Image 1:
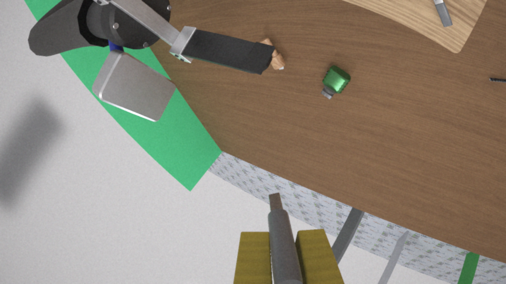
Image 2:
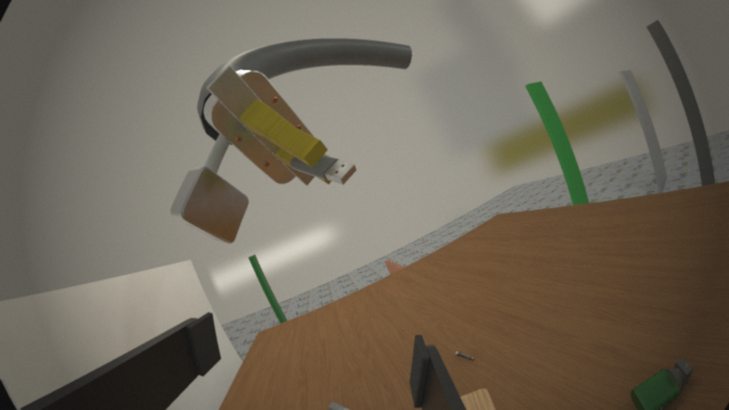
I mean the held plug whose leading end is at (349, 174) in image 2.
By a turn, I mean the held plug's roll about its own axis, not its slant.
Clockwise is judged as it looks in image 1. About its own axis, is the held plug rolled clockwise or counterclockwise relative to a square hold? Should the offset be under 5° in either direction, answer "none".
counterclockwise
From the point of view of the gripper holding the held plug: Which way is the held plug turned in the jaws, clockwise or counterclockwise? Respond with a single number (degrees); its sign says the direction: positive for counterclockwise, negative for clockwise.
14
